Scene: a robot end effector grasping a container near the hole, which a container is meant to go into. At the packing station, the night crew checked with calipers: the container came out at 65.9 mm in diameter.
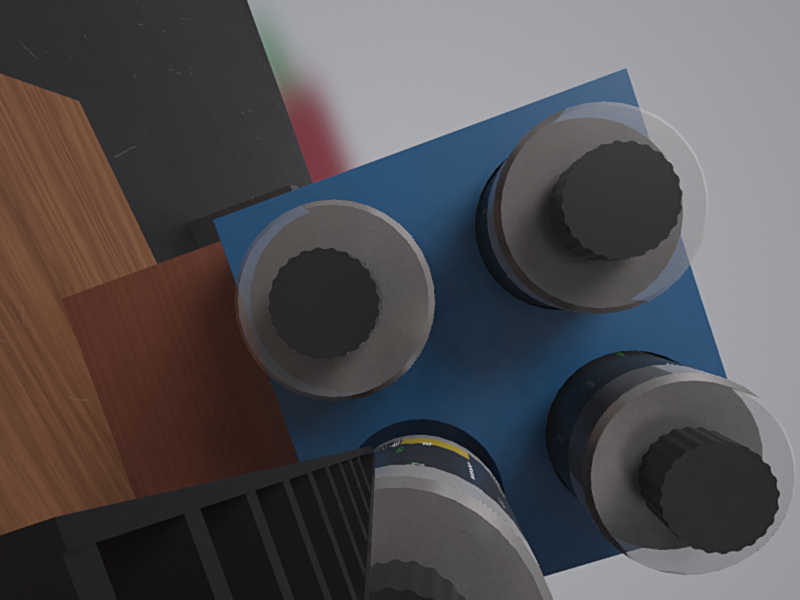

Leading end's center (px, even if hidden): (421, 524)
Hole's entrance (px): (422, 499)
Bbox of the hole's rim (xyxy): [340, 419, 504, 578]
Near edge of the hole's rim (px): (421, 419)
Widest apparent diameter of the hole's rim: 165 px
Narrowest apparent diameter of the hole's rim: 158 px
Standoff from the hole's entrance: 15.3 mm
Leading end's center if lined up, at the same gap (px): (422, 521)
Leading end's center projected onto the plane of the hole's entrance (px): (421, 503)
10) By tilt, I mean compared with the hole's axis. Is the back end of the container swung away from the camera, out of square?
No
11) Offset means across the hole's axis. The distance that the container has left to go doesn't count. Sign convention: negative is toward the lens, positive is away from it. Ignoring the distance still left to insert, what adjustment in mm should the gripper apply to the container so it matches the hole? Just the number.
-1.3
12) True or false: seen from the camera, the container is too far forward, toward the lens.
False
